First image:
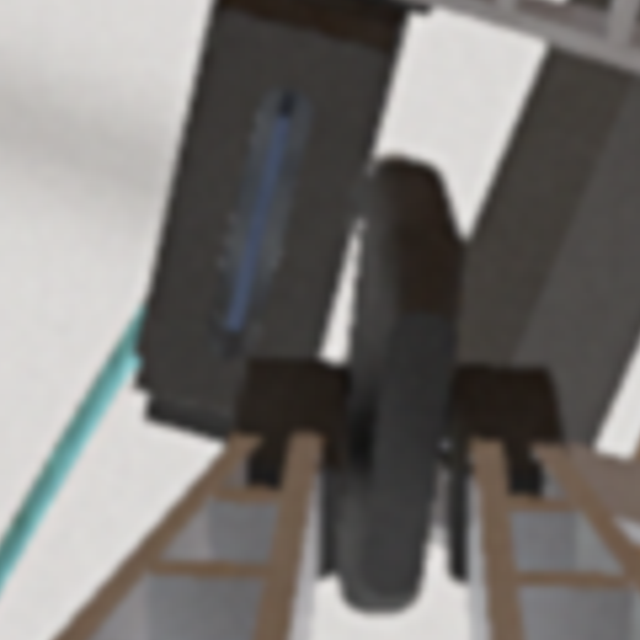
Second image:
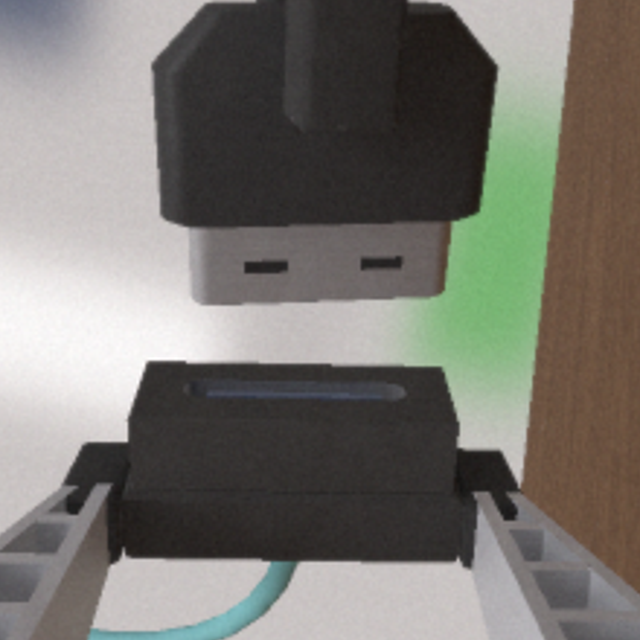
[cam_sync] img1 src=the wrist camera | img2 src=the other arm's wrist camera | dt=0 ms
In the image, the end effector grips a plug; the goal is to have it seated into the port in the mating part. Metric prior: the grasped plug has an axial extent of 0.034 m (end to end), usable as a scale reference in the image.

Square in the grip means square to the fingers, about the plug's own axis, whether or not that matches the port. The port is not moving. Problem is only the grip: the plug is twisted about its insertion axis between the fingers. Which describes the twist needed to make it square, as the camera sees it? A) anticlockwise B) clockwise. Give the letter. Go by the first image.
A
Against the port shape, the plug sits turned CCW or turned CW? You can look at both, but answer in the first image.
CCW
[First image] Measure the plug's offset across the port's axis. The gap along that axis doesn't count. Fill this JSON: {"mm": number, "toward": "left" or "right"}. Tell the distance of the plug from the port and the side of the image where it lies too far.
{"mm": 14.1, "toward": "right"}
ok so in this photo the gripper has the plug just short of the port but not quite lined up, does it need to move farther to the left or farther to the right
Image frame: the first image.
farther to the left
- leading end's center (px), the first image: (379, 302)
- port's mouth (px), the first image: (257, 227)
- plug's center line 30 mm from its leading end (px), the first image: (402, 437)
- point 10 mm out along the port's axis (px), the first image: (248, 259)
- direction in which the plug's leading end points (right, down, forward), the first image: [-0.12, -0.40, 0.91]
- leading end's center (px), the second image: (319, 293)
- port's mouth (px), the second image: (294, 389)
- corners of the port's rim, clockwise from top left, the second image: (187, 379), (401, 383), (405, 400), (183, 396)
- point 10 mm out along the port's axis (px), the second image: (296, 327)
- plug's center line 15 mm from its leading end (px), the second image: (323, 179)
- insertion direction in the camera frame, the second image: [-0.03, 0.88, 0.48]
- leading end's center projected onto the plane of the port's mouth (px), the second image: (315, 435)
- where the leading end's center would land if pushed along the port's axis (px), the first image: (384, 233)
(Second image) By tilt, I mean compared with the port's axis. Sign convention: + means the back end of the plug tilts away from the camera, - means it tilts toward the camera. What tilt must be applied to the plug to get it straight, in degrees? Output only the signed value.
+6
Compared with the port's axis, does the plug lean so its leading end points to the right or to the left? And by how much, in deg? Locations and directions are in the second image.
0 degrees
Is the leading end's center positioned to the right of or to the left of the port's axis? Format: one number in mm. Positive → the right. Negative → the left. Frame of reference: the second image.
3.1
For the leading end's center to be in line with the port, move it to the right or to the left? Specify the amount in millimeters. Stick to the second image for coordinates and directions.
left, 3.1 mm
